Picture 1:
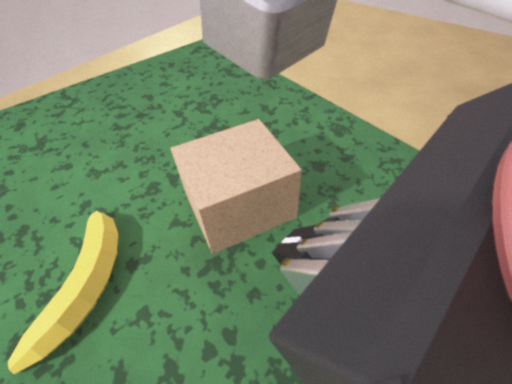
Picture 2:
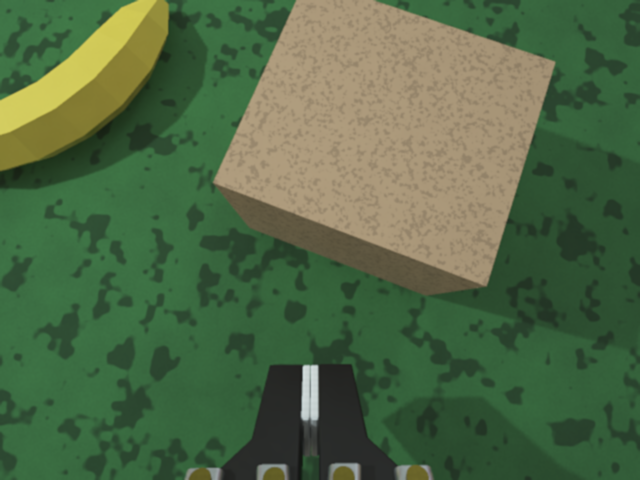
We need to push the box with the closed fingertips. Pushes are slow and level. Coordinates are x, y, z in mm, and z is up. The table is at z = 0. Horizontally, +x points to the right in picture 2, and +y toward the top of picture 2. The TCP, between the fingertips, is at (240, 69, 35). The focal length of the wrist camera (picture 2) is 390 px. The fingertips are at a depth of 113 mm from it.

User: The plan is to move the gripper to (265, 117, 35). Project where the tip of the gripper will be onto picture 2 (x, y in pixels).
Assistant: (390, 222)

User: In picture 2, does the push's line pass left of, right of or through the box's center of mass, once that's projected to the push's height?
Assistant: Right of it

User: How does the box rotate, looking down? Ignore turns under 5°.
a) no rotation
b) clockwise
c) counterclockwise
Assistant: c

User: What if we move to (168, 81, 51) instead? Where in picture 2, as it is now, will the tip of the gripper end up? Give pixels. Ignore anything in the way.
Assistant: (28, 343)

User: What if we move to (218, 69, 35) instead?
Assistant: (235, 383)
